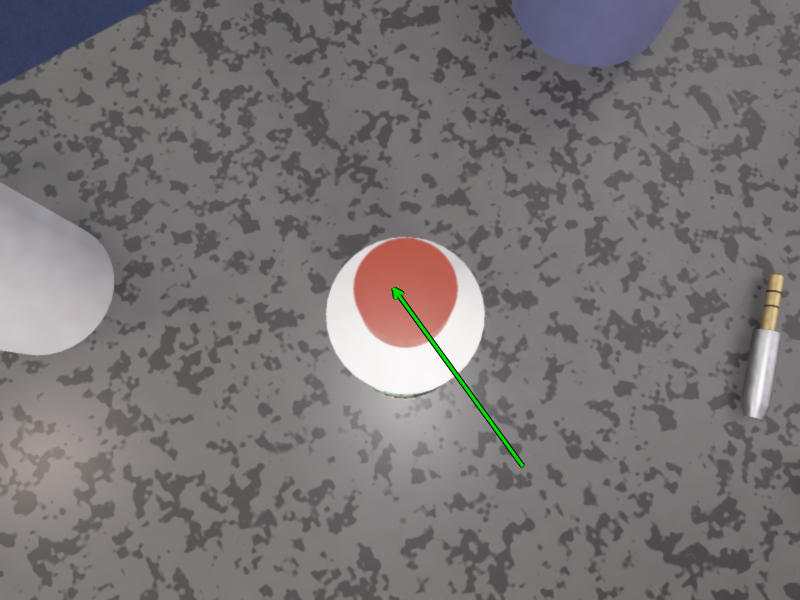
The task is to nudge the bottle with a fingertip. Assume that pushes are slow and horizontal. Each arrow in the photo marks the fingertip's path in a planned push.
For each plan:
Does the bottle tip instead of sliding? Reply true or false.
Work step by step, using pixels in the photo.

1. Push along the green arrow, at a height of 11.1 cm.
Center of mass: (405, 328)
Path: (522, 465) to (394, 289)
The push is 11.1 cm up, and the edge of the base is 2.6 cm past the center of mass.
Tipping takes table friction over about 0.2, and most tables have more.
Answer: true
